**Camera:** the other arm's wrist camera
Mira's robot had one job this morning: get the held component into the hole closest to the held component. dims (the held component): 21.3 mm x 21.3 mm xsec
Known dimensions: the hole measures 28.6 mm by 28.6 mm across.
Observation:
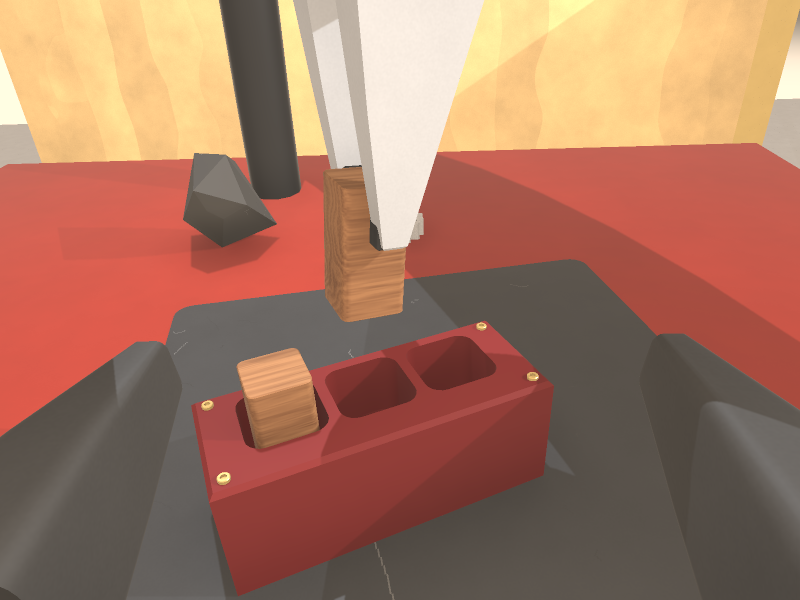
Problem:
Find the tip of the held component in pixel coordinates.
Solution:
(363, 303)

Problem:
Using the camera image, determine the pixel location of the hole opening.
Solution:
(369, 385)

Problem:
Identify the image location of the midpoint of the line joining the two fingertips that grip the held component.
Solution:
(370, 228)

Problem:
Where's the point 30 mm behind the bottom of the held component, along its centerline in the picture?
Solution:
(364, 219)

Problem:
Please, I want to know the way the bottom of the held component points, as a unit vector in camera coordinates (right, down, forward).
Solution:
[-0.05, 0.88, 0.47]

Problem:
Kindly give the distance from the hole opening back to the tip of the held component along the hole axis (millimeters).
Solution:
33 mm

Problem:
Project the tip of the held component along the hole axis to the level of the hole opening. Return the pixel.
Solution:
(369, 380)

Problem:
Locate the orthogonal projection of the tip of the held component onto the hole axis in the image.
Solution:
(363, 307)

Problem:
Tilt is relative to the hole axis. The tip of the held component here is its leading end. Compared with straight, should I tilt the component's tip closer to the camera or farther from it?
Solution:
Farther from the camera.

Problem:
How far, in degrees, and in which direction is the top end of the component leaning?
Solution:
5° to the right

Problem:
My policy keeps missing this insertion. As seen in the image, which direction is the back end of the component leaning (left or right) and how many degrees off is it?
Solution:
Right, 5 degrees

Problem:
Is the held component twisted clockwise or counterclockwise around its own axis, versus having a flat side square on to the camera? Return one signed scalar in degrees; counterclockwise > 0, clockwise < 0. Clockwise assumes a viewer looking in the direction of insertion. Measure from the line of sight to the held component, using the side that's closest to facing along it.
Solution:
22

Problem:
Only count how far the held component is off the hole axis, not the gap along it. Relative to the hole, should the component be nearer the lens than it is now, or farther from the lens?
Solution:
Nearer
